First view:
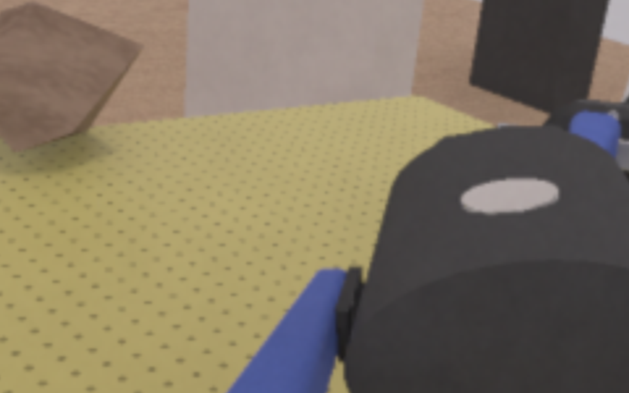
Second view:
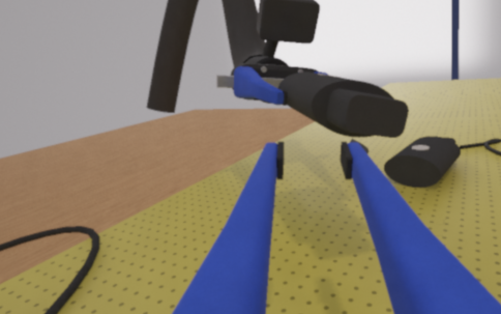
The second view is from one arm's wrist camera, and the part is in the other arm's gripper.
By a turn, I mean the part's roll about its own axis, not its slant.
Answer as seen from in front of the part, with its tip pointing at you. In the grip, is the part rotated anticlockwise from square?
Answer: No
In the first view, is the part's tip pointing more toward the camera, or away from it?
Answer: Away
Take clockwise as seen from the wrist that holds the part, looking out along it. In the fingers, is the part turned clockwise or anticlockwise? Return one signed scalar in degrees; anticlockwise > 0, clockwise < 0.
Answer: 6
